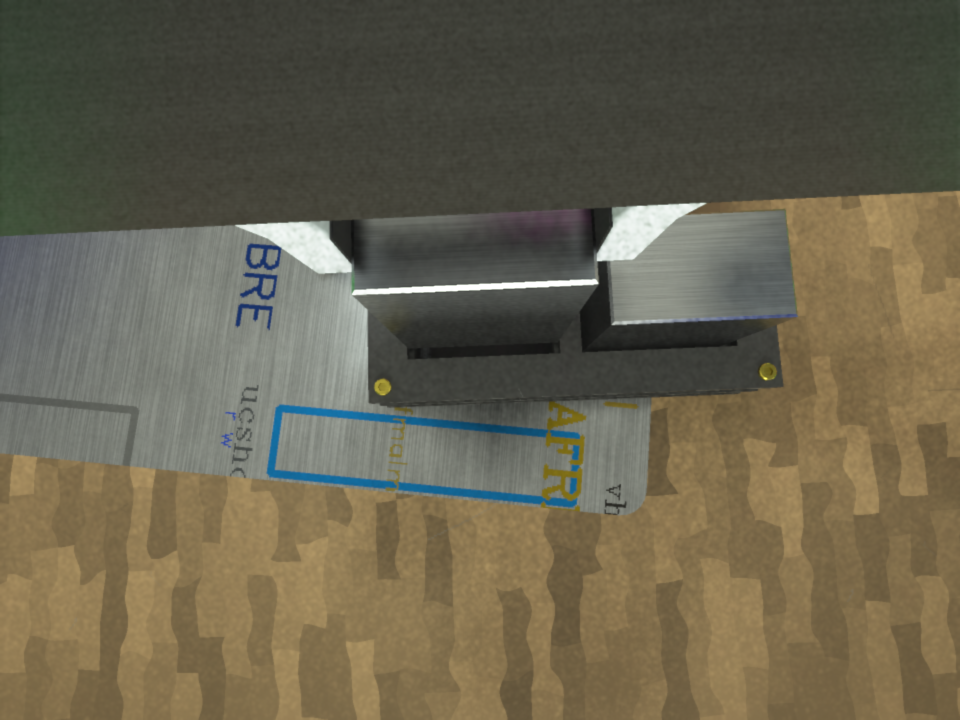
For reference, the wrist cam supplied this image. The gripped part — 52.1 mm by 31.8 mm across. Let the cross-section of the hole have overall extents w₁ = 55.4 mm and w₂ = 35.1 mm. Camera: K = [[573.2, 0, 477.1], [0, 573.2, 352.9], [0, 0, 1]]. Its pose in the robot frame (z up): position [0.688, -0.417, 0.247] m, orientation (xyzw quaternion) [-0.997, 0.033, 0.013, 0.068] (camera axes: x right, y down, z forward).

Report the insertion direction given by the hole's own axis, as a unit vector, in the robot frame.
[0.00, 0.00, -1.00]
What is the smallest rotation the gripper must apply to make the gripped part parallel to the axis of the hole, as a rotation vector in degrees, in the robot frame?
[0, 0, 0]
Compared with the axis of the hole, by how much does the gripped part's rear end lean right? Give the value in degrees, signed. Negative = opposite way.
0
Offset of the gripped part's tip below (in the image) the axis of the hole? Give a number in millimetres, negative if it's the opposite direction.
-1
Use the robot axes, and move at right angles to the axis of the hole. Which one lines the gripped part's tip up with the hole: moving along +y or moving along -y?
-y
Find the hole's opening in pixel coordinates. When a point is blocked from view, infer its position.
[481, 308]
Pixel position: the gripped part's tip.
[481, 301]
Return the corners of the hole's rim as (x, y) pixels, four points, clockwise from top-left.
[405, 265], [555, 258], [560, 353], [407, 359]
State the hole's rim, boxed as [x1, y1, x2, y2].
[405, 258, 560, 359]
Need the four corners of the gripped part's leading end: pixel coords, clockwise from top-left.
[409, 263], [550, 256], [555, 340], [410, 346]
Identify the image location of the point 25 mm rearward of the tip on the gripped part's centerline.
[479, 283]
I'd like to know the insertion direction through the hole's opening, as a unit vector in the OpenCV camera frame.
[0.03, 0.13, 0.99]
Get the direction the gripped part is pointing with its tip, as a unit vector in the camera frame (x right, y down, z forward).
[0.03, 0.13, 0.99]
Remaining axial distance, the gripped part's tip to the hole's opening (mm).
Can't tell exactly when looking along the axis: roughly 0 to 19 mm. A side view would help.
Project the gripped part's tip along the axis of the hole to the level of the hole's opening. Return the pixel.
[481, 305]
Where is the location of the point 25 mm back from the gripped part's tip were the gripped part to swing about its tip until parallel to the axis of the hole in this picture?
[479, 283]
